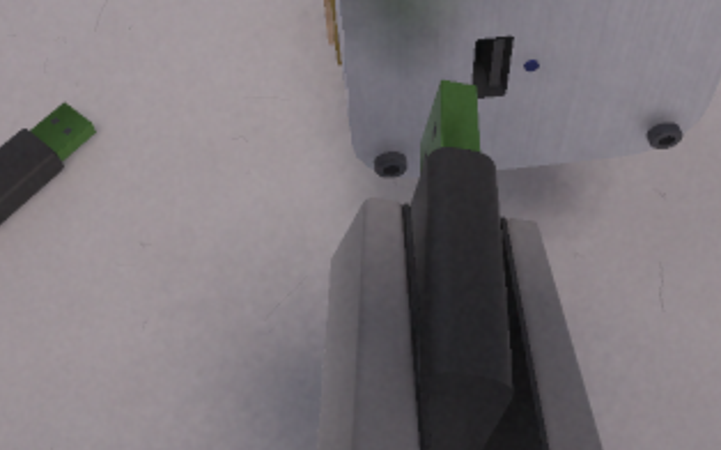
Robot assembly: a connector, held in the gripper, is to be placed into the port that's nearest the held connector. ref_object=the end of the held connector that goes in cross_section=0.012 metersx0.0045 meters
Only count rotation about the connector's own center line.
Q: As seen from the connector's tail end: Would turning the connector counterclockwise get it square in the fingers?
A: No
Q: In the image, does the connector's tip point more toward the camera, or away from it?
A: Away
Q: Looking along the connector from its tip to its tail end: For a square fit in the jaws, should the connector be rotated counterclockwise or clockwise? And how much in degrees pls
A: 7° counterclockwise
